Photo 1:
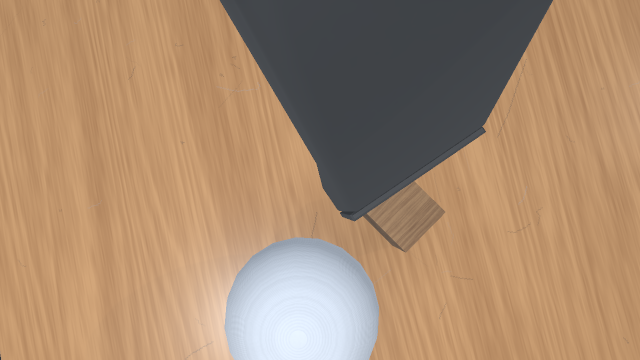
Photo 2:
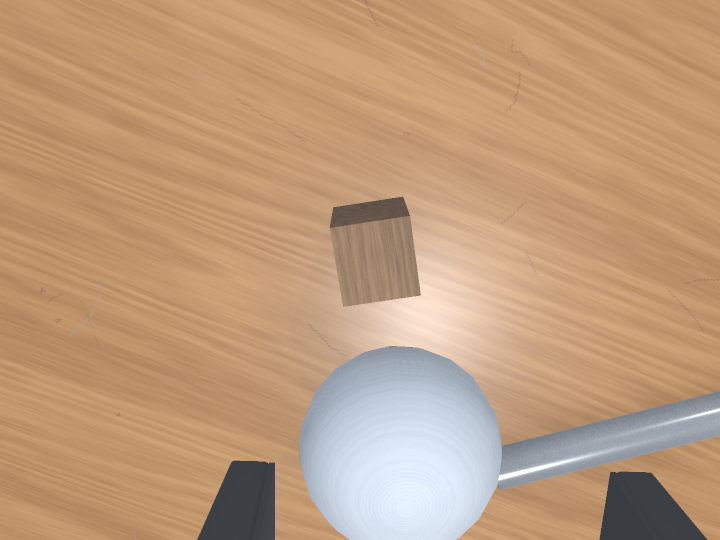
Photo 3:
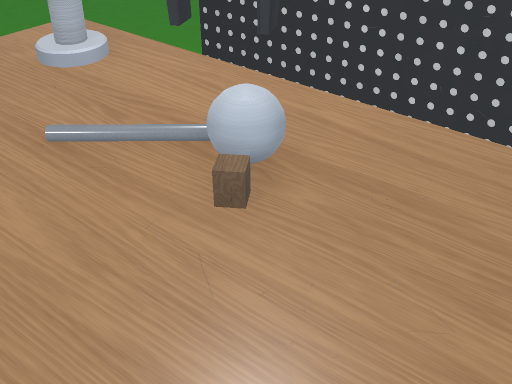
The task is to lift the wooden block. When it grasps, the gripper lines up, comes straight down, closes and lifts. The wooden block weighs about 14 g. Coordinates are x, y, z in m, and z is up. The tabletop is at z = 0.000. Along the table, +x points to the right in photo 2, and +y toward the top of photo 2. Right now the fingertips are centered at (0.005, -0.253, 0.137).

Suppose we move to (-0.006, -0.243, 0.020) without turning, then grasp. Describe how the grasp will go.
It's held firmly, and lifts cleanly.

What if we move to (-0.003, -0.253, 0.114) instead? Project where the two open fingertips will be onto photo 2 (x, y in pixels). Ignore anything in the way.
(247, 445) and (524, 453)

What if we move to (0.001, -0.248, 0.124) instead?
(263, 449) and (562, 458)

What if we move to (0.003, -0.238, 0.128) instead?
(264, 411) and (579, 420)
